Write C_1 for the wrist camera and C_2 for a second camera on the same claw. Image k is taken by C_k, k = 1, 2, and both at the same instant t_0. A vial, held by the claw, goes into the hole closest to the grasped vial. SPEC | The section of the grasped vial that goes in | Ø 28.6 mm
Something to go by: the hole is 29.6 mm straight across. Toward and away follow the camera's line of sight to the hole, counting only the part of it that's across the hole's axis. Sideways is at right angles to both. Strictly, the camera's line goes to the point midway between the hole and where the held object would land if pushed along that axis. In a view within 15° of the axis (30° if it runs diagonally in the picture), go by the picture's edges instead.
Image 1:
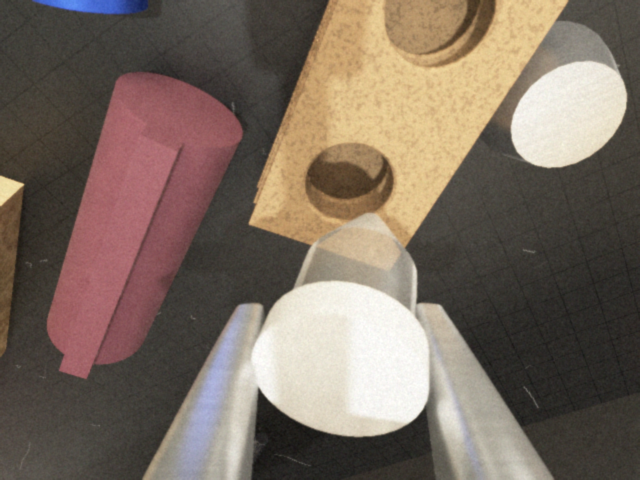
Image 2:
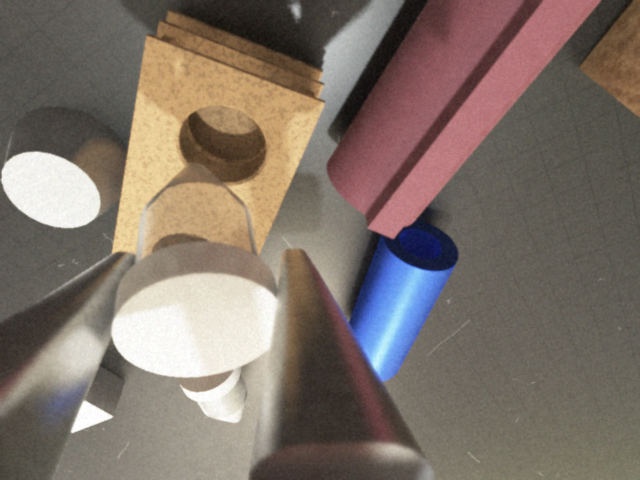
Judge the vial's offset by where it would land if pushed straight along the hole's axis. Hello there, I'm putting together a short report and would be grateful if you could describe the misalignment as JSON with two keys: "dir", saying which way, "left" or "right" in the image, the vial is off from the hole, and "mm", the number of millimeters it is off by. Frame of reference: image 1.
{"dir": "right", "mm": 4.8}
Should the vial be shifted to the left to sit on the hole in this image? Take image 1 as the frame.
Yes
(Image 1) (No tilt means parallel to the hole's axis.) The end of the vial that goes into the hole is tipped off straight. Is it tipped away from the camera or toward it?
away
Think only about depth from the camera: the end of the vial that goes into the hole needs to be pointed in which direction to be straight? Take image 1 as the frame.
Toward the camera
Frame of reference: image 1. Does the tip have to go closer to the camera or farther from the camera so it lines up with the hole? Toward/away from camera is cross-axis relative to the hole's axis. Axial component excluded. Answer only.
closer
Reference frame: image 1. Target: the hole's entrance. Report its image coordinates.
(349,186)
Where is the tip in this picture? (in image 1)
(370,223)
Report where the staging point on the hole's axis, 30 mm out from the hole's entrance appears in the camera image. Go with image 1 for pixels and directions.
(355,239)
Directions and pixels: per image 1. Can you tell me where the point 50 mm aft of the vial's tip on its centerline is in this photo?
(344,346)
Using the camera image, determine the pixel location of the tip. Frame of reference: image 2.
(195,172)
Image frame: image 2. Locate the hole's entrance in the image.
(222,147)
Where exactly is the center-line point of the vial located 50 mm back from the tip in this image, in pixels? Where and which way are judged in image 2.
(200,297)
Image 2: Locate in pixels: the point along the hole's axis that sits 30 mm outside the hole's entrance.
(207,199)
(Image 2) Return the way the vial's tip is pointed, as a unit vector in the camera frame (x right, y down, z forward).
[-0.22, -0.65, 0.72]
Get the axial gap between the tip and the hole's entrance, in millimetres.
18.7 mm
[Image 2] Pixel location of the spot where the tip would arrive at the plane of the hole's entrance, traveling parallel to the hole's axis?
(205,142)
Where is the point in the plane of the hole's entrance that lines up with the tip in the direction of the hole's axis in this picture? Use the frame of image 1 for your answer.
(365,191)
